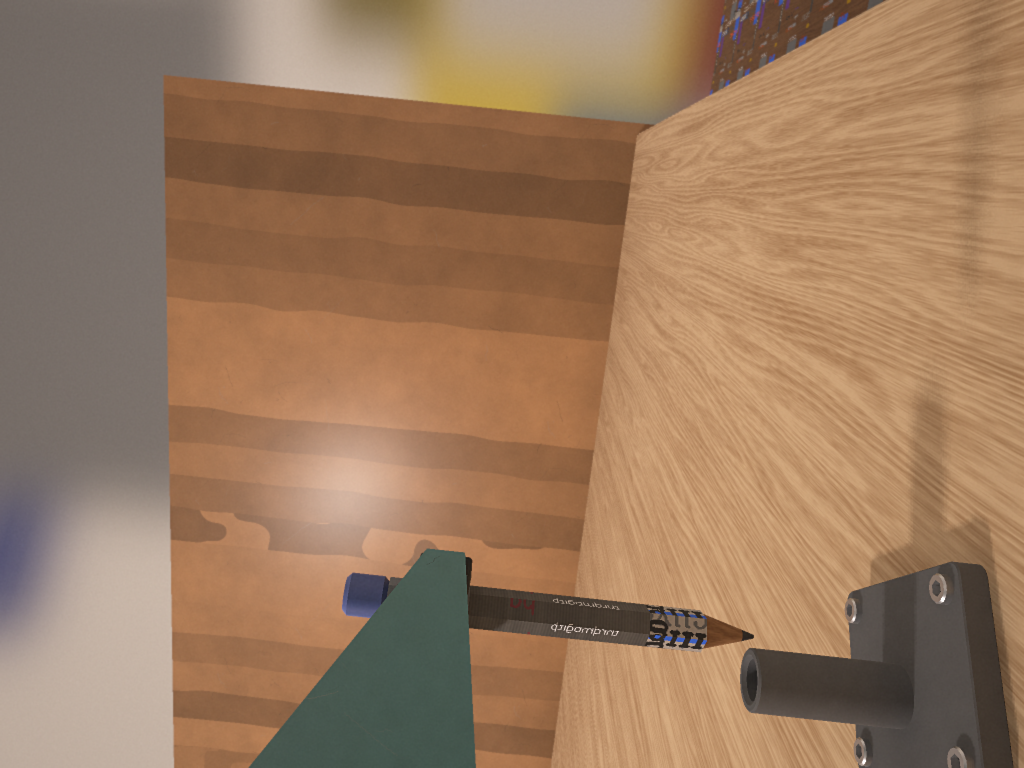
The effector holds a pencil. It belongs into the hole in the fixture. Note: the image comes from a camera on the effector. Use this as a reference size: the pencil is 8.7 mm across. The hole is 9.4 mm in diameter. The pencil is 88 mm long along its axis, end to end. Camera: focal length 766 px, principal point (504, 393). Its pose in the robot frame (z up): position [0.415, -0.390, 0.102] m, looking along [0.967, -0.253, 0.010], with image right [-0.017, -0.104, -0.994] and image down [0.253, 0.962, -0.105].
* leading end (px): (753, 636)
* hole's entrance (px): (749, 679)
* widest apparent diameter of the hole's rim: 43 px
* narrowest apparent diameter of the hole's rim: 13 px
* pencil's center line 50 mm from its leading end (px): (524, 612)
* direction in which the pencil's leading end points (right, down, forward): [0.99, 0.13, 0.08]
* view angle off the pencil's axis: 66°
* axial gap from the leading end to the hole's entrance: 4.4 mm
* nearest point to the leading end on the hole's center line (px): (730, 677)
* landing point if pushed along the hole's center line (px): (773, 638)
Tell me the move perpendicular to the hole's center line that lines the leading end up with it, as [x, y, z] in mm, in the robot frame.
[15.4, 9.9, 0.0]
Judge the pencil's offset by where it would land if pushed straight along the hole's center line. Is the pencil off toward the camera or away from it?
toward
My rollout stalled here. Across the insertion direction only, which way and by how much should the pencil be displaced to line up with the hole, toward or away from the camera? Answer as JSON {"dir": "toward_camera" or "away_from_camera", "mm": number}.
{"dir": "away_from_camera", "mm": 15.9}
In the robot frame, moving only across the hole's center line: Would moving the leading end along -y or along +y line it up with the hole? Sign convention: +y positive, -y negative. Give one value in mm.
9.9
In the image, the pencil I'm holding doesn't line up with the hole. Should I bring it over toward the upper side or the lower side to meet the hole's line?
lower
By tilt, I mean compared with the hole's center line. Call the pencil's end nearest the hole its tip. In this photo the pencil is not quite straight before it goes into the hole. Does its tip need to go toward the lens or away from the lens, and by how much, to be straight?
Toward the lens, 5°
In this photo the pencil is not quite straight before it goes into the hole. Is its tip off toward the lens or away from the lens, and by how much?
Away from the lens, 5°
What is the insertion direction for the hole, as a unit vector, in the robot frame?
[0.00, 0.00, -1.00]
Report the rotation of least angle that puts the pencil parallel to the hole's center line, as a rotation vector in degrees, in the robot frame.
[0, 5, 0]
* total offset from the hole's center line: 18.4 mm
